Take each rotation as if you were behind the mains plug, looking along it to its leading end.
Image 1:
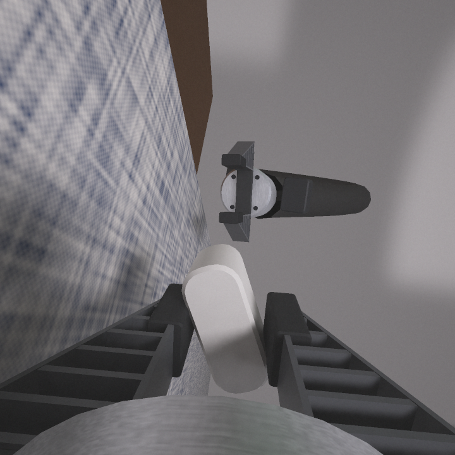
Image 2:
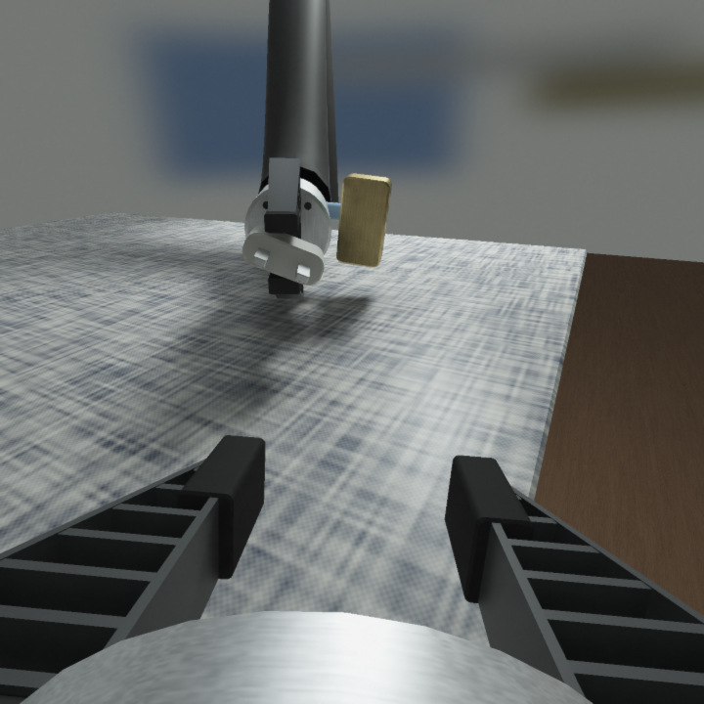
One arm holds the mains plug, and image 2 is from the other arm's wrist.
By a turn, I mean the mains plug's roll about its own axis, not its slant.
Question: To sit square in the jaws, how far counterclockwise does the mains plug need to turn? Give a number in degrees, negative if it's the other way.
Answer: -21
